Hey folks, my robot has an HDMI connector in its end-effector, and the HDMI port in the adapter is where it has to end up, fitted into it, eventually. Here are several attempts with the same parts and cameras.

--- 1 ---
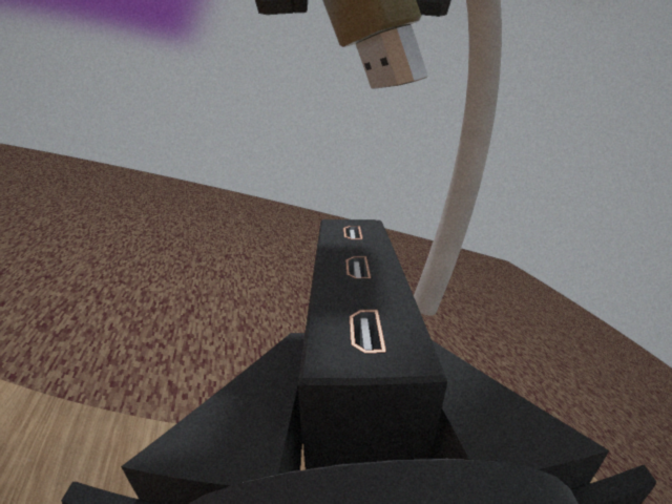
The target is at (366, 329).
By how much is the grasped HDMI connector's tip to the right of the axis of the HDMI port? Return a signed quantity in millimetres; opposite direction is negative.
3.8

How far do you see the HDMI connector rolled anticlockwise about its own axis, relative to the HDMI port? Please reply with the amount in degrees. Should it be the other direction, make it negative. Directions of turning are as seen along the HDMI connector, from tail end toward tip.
20

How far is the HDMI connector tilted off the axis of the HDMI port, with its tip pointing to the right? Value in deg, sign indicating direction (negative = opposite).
18
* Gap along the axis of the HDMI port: 45.6 mm

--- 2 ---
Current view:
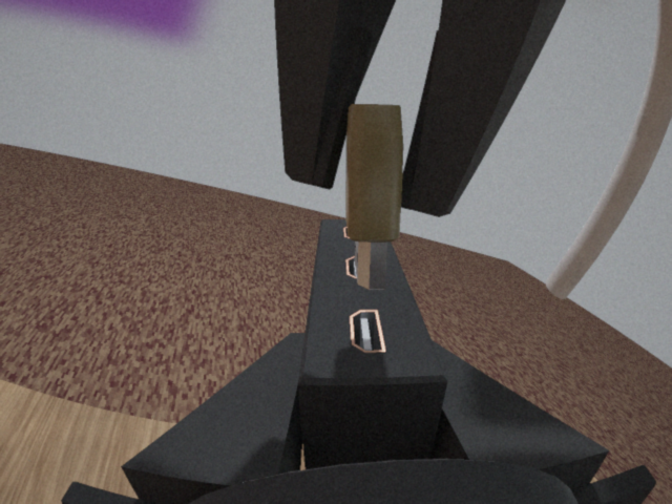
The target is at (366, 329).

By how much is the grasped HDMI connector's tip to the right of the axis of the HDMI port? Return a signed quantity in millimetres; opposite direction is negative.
0.0

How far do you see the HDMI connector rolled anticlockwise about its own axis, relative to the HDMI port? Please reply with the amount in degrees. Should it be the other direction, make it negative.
0

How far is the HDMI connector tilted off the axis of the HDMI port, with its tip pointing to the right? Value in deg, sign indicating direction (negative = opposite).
0
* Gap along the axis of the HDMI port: 11.9 mm

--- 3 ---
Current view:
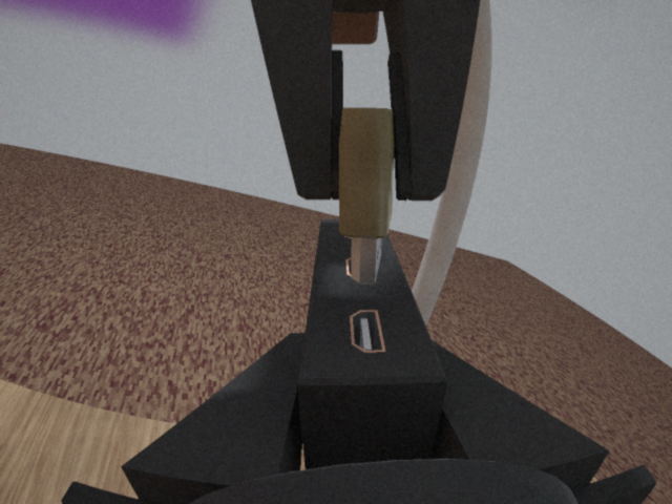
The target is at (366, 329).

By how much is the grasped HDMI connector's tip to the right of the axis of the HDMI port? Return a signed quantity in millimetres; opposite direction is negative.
-0.4

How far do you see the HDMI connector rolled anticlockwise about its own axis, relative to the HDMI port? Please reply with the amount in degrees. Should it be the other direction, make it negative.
-11

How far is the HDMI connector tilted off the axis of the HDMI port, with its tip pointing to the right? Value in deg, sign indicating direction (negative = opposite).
0
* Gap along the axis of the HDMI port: 11.5 mm

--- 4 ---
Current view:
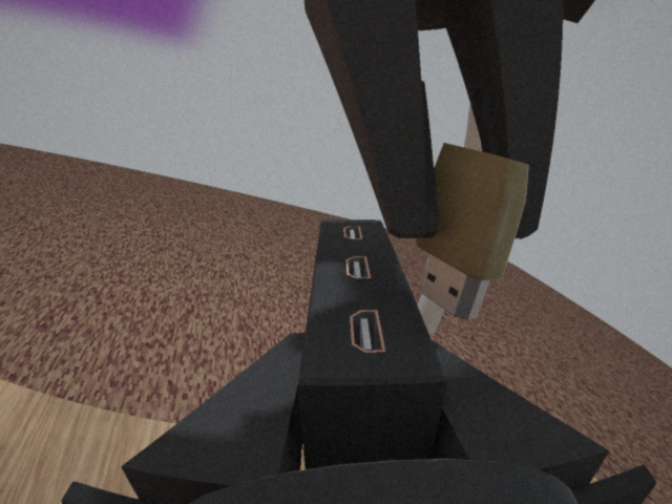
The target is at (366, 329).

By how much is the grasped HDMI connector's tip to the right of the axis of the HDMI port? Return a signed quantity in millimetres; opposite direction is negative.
14.8

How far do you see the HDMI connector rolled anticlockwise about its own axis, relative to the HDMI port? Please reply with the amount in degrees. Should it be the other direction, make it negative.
29

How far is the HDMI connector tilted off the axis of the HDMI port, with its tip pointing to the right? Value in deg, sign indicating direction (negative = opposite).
-10
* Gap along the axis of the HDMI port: 5.4 mm

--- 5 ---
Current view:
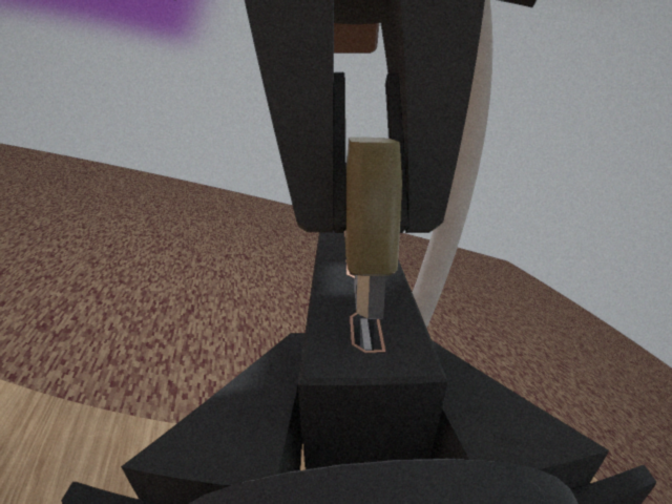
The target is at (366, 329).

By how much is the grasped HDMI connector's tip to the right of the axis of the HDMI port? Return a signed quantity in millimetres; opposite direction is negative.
0.0

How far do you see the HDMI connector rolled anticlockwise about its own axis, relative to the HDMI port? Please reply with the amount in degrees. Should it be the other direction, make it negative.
0

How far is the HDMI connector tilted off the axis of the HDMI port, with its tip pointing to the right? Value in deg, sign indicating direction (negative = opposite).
0
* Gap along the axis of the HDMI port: 6.4 mm

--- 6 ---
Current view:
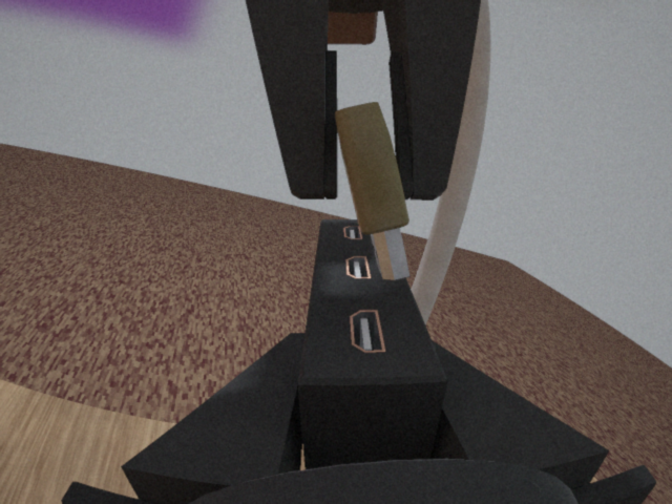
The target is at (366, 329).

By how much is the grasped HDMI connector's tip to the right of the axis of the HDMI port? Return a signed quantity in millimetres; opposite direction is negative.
4.4

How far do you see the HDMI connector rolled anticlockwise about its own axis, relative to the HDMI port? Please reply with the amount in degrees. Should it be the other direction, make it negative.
0

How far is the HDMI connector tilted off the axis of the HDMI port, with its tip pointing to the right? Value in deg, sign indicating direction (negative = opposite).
15
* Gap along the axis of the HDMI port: 11.9 mm

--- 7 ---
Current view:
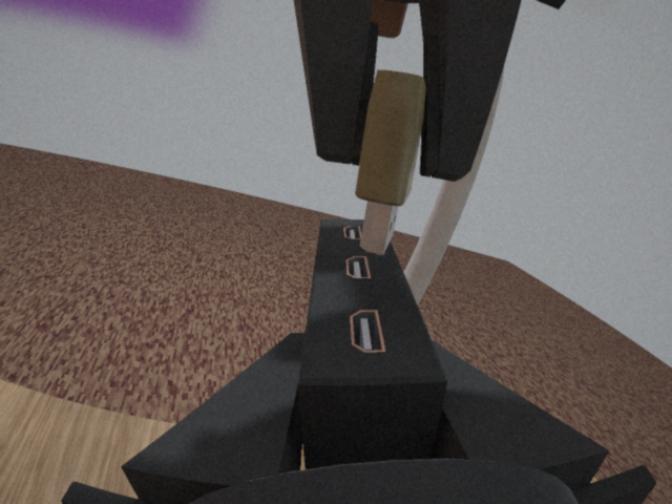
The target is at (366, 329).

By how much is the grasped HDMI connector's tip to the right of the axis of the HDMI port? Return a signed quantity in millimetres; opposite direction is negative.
1.3

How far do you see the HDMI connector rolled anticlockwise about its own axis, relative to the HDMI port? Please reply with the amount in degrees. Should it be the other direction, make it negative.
-15

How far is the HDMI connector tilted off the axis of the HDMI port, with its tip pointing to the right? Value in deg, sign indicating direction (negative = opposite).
-8
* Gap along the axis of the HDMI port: 17.2 mm

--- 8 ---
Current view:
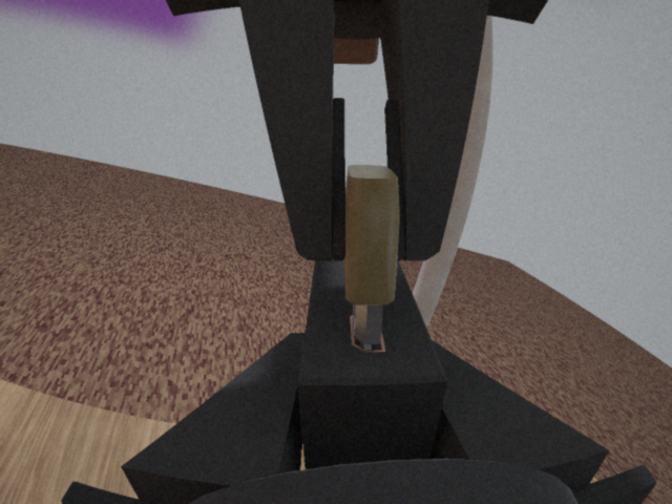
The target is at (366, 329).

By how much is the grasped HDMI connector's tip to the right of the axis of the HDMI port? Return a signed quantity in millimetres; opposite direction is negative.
-0.2

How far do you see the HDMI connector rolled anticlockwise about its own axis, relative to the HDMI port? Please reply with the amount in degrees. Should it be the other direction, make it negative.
0

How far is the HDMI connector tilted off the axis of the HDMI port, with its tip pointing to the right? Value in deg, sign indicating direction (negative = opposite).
0
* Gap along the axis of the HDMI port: 1.0 mm
